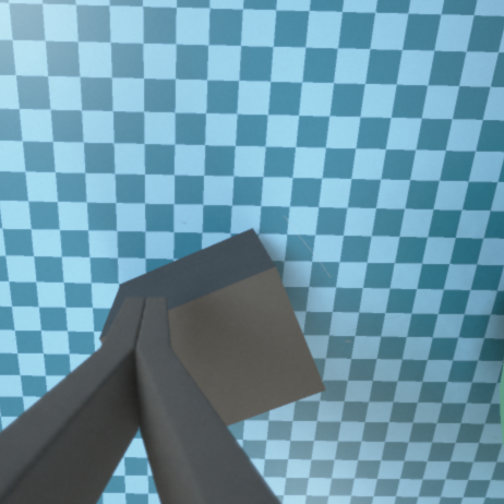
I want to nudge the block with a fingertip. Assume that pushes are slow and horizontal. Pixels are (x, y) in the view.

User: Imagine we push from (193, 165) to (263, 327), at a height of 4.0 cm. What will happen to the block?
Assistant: It slides, and turns clockwise by about 35° (seen from above).
